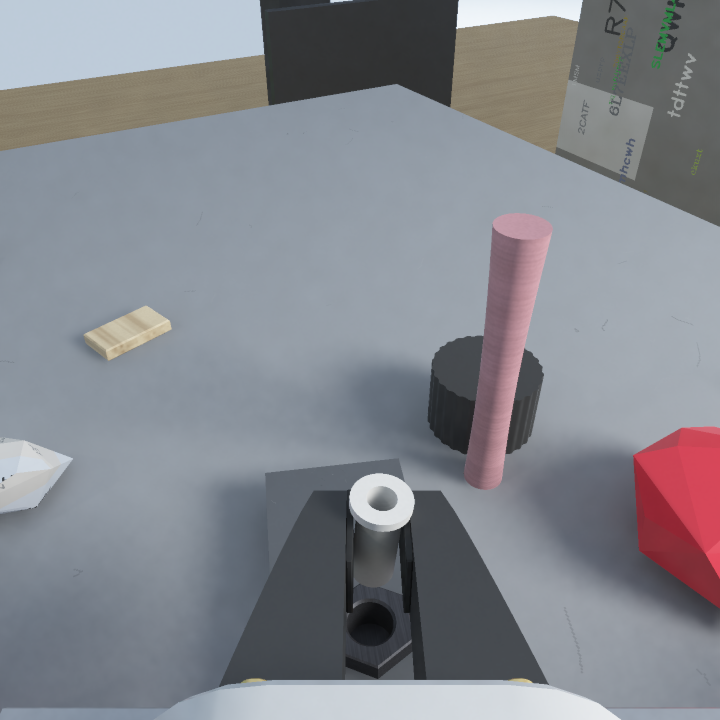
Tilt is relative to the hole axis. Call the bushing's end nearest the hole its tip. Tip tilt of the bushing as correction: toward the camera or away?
As correction, the tip should be tilted 1.5° toward the camera.

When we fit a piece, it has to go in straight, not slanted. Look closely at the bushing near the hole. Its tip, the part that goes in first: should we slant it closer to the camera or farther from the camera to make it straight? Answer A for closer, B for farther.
A

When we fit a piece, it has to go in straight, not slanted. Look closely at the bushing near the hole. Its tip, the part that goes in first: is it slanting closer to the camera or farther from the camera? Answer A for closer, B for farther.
B

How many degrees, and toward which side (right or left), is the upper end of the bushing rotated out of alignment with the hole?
4.2° to the right

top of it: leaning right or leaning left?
right

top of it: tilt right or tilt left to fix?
left

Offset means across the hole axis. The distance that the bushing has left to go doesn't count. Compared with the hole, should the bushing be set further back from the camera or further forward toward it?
Further back

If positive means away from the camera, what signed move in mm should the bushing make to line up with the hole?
+0.9 mm

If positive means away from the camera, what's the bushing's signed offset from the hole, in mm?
-0.9 mm
